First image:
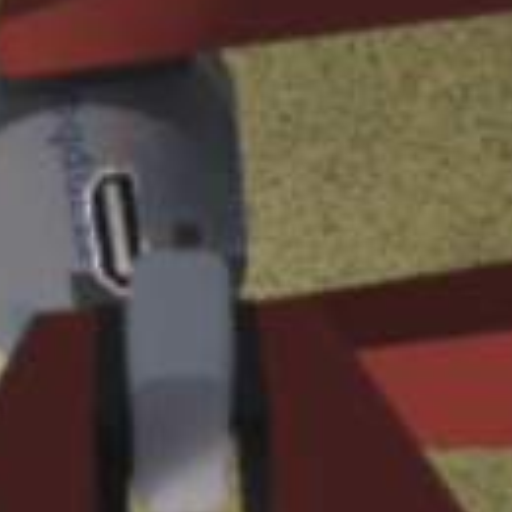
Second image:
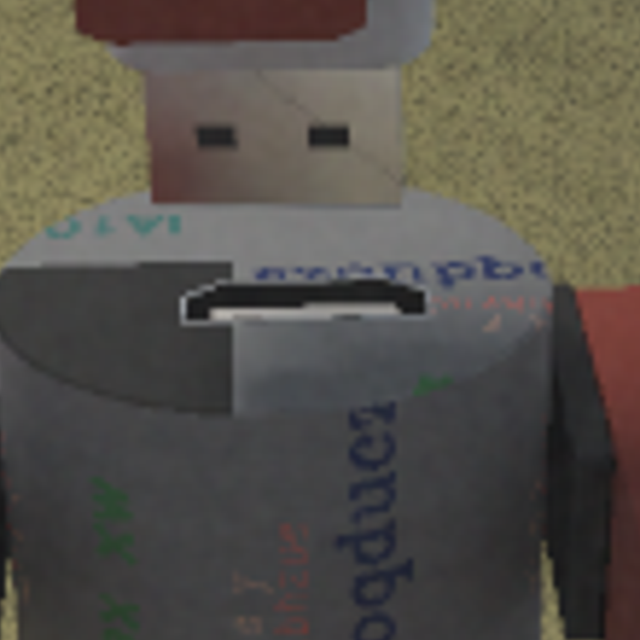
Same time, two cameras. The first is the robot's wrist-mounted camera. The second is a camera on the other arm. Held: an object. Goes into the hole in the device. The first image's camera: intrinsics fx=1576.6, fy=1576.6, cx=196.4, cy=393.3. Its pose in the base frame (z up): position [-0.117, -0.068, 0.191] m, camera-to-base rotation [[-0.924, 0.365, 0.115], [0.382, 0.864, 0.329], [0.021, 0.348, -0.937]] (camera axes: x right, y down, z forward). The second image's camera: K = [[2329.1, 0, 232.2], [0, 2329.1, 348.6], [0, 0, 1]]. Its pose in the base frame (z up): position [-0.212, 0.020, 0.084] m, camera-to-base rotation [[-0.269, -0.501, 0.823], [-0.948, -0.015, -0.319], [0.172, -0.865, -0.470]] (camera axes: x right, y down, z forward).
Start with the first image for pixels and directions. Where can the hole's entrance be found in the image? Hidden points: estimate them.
x=117, y=232
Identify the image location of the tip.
x=177, y=279
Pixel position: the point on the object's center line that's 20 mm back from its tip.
x=179, y=382
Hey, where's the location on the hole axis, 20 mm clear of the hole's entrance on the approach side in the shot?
x=110, y=322
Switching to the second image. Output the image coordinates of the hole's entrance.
x=305, y=299
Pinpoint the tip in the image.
x=280, y=192
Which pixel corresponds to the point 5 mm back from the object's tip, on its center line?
x=276, y=109
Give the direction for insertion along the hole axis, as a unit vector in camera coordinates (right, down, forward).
[0.03, 0.89, 0.44]
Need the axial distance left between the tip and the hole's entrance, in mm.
9.8
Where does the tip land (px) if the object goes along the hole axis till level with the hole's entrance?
x=284, y=348
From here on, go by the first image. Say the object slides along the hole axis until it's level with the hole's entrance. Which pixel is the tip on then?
x=177, y=237
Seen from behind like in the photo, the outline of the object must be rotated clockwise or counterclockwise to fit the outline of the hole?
counterclockwise
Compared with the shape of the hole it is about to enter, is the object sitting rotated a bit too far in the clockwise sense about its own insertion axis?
Yes
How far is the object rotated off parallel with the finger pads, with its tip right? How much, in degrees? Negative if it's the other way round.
+1
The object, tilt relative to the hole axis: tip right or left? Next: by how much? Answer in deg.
1° left
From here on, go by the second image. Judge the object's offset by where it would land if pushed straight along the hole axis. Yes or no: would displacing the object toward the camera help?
No
